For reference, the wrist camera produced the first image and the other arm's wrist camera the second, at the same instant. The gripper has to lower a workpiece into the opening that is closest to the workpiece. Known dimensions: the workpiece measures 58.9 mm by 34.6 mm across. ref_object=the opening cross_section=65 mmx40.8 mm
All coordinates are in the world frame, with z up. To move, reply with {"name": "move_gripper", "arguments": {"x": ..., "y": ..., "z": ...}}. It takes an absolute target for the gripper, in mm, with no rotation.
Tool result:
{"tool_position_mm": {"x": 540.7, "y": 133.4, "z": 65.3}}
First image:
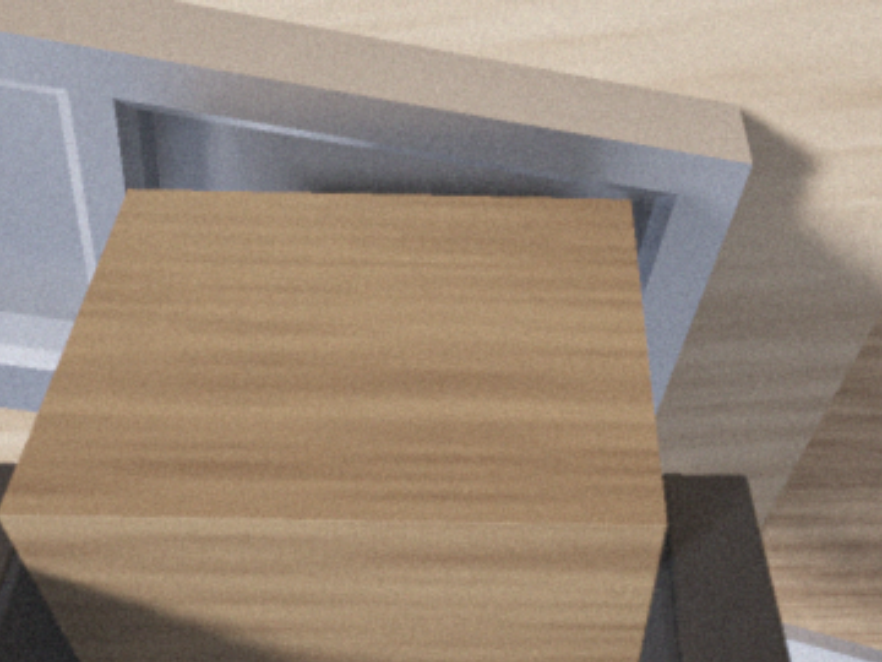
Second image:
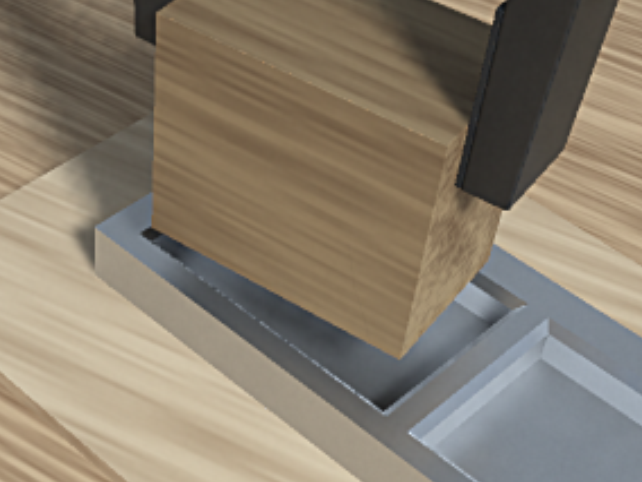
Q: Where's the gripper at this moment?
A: {"x": 540.7, "y": 133.4, "z": 65.3}
